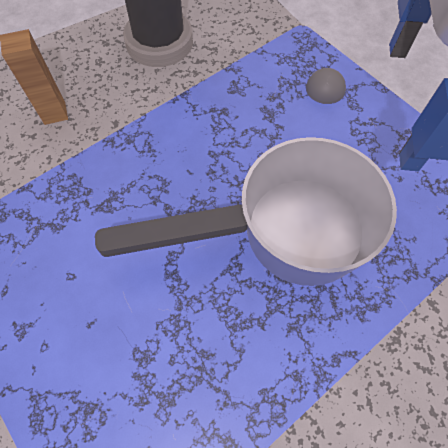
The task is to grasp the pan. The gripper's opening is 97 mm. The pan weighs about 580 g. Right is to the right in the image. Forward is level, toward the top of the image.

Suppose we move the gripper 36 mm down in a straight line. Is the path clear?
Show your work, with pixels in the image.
Path of the gripper's tip: (402, 102) to (385, 132)
Height above the table: 142 mm to 105 mm
Nothing is in the way.
Answer: Yes.
